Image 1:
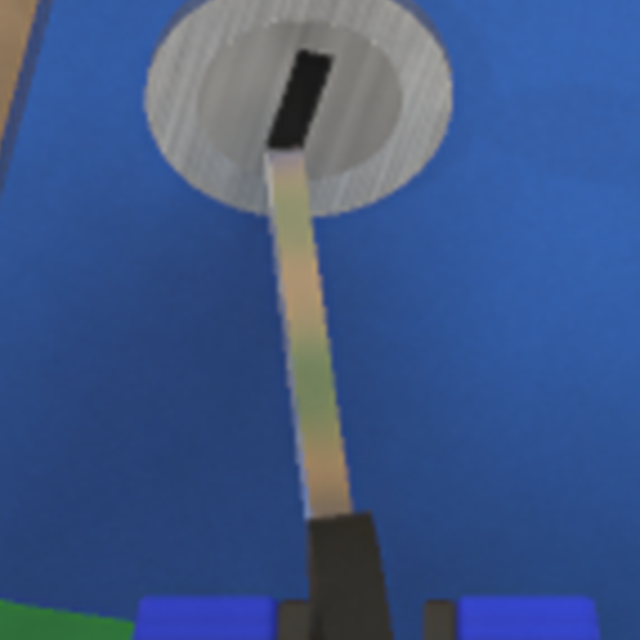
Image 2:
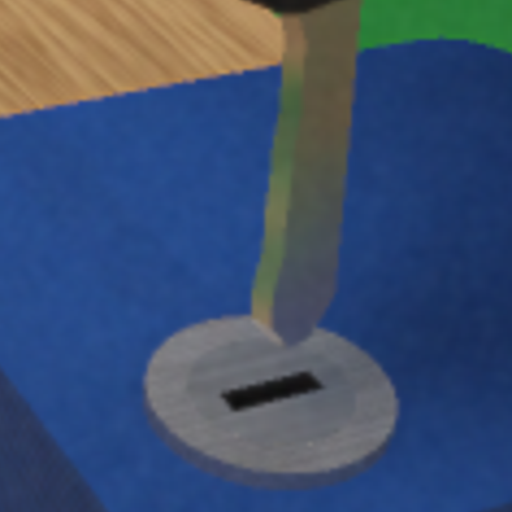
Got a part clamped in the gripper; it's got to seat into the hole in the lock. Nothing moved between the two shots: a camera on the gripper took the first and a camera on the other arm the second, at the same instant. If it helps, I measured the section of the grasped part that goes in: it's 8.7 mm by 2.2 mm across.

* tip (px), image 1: x=282, y=163
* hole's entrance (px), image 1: x=299, y=101
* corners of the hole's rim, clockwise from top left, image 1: x=298, y=48, x=335, y=56, x=301, y=153, x=265, y=146
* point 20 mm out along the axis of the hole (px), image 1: x=295, y=325
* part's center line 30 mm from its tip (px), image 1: x=336, y=572
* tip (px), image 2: x=288, y=338
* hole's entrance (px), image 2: x=271, y=391
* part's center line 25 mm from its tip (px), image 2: x=311, y=62
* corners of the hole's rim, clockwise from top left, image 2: x=218, y=394, x=308, y=370, x=324, y=388, x=233, y=412
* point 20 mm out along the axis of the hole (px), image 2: x=303, y=194
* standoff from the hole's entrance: 6.4 mm
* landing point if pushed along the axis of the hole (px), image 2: x=278, y=398
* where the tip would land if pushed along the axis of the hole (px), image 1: x=284, y=98

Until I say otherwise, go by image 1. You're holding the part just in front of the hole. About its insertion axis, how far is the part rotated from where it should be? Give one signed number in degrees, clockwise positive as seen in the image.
-17°

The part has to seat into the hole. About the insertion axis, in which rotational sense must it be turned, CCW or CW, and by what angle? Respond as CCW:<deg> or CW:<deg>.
CW:17

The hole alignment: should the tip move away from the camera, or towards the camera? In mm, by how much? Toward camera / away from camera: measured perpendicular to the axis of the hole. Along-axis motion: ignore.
away, 0.2 mm

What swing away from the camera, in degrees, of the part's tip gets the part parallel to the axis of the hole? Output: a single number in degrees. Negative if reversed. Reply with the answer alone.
2

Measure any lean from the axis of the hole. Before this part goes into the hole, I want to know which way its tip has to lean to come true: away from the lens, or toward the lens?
Away from the lens

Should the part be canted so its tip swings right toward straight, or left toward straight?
Right

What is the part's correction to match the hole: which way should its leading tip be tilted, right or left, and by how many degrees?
Right, 7 degrees
